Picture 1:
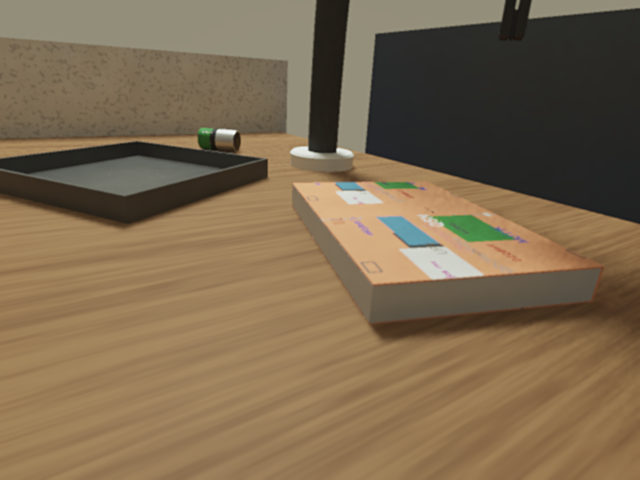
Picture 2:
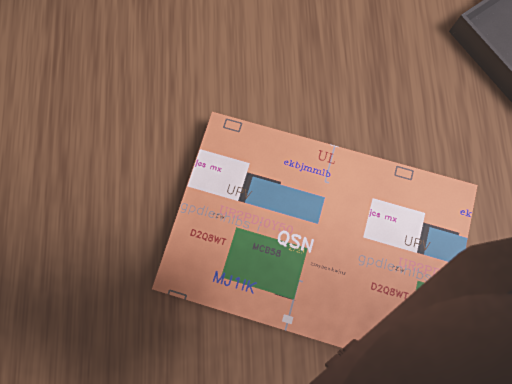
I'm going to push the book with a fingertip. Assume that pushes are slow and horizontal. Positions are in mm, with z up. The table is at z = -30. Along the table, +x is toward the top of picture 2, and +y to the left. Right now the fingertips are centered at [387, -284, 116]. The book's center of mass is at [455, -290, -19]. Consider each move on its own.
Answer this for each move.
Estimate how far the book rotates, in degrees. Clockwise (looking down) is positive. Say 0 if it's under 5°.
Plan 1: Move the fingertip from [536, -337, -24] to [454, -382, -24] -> 23
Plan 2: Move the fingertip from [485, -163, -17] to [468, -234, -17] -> 0
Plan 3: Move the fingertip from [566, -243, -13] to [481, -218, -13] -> -27
